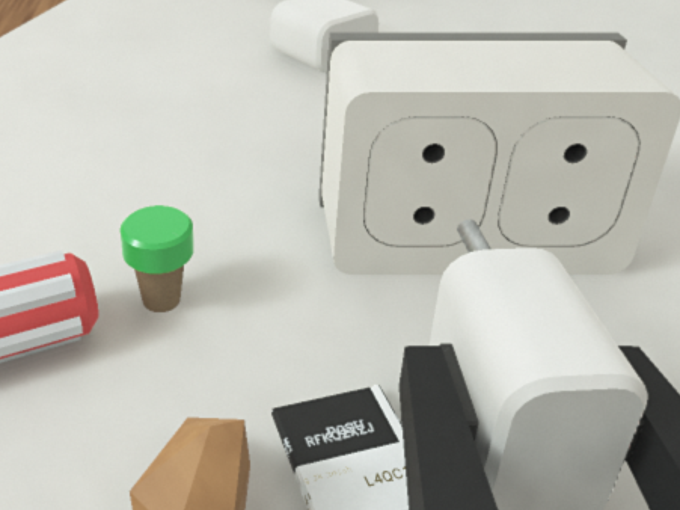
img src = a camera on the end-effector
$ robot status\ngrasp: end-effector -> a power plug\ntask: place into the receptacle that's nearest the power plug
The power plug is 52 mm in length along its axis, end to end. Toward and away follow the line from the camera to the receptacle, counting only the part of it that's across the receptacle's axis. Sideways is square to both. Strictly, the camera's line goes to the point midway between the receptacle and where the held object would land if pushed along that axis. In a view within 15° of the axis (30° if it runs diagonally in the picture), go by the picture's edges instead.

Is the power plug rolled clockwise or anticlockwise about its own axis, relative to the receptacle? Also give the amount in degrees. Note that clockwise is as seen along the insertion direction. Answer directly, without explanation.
0 deg
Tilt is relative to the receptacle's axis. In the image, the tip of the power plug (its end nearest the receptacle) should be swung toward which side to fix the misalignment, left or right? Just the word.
right
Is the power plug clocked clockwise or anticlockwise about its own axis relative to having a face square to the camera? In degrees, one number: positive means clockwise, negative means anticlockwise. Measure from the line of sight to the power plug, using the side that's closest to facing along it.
29
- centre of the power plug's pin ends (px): (459, 261)
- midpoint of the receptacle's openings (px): (428, 185)
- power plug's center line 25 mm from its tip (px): (500, 342)
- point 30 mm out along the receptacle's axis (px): (458, 258)
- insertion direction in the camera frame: [0.00, -0.50, 0.86]
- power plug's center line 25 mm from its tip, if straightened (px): (493, 343)
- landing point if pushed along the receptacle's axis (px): (428, 184)
